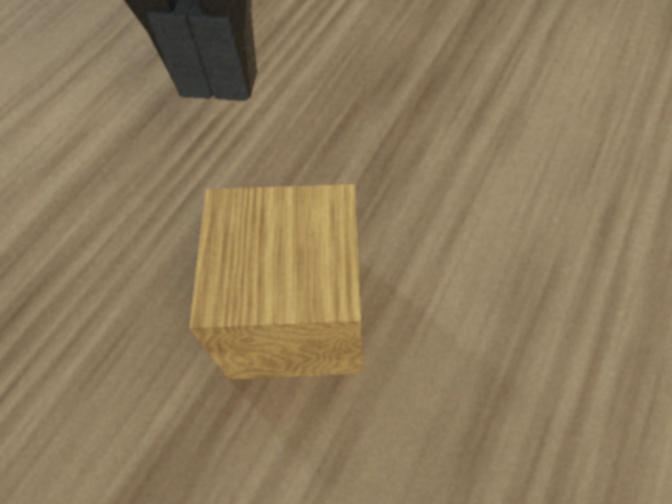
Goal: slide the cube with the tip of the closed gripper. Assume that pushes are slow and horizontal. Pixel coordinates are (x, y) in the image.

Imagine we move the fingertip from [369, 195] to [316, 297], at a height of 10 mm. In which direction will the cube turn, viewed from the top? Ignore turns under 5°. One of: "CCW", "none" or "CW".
CW
